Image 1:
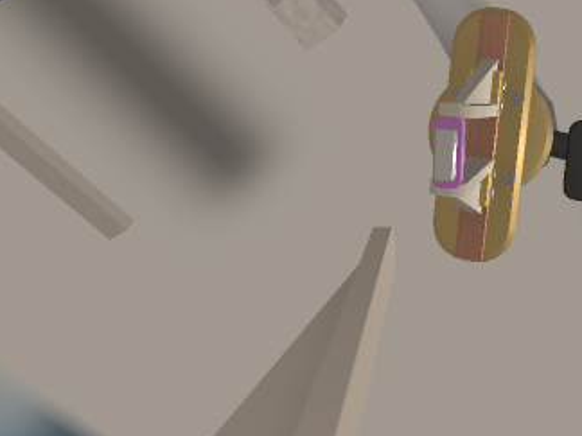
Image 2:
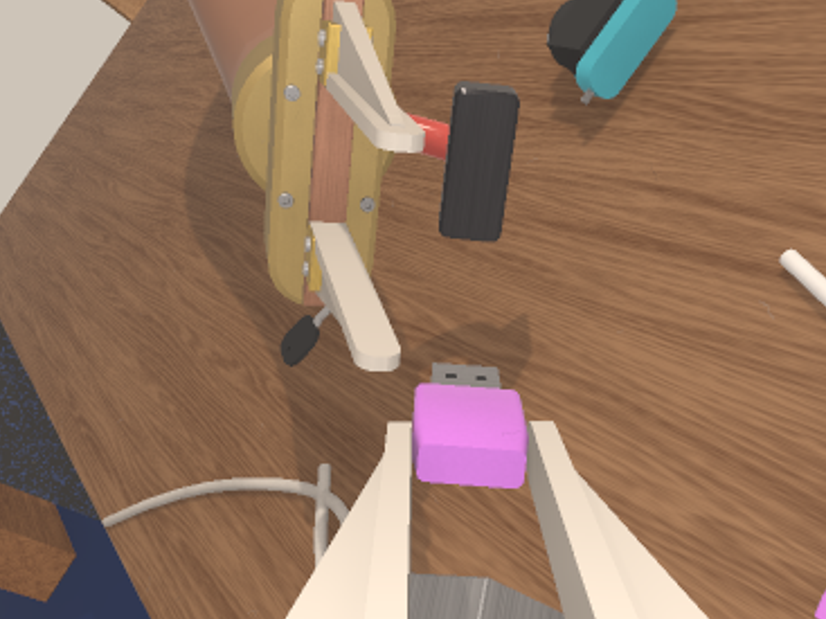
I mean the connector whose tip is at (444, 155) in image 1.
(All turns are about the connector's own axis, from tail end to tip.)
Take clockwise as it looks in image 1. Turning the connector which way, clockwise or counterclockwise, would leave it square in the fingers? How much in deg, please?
5° clockwise

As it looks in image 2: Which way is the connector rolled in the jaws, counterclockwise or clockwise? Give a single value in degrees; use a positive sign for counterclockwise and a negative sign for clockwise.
-5

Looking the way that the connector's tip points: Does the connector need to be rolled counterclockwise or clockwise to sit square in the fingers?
Counterclockwise

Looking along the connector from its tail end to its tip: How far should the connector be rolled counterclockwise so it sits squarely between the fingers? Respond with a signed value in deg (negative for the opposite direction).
5
